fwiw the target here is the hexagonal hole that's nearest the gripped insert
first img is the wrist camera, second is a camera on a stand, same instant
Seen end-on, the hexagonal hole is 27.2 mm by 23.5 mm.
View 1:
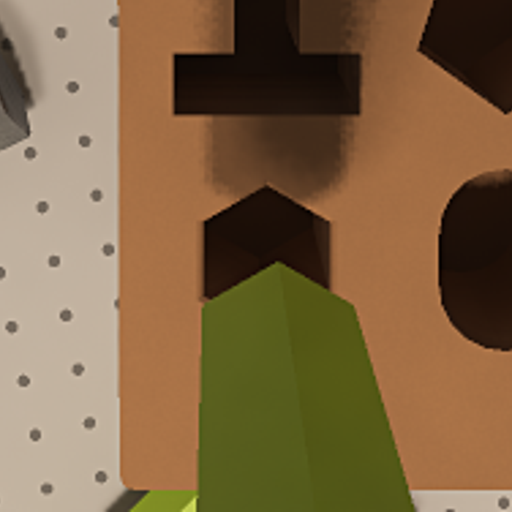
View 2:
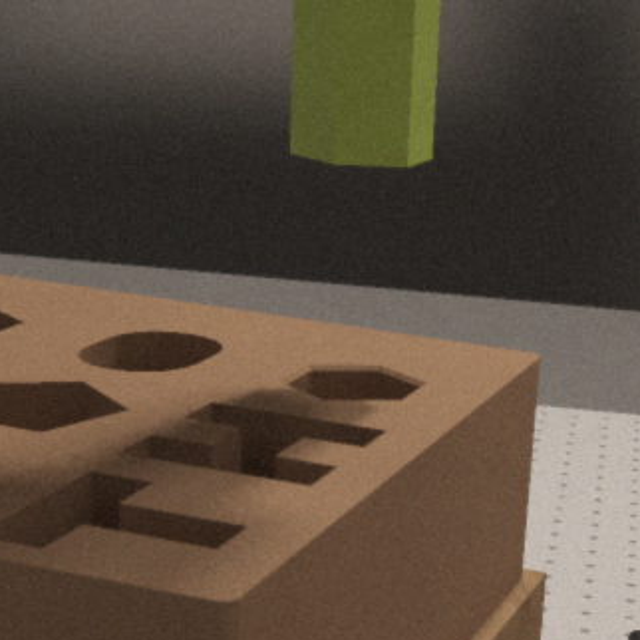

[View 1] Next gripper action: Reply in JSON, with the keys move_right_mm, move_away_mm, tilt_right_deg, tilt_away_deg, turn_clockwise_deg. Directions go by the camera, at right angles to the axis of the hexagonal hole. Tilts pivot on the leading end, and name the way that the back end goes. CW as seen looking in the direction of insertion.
{"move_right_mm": -0.1, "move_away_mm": -0.2, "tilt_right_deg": 0, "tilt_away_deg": 0, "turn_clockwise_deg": 0}
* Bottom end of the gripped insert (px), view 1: (278, 348)
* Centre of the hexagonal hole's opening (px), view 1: (266, 260)
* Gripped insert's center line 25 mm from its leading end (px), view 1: (286, 418)
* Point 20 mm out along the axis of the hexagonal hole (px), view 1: (271, 296)
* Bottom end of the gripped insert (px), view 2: (361, 156)
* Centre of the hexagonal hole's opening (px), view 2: (353, 382)
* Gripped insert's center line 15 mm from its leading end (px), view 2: (364, 72)
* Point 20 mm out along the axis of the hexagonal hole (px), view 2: (357, 280)
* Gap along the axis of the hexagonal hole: 43.3 mm
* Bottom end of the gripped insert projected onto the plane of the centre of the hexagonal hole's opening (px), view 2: (353, 381)
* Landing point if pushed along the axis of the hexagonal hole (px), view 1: (267, 261)
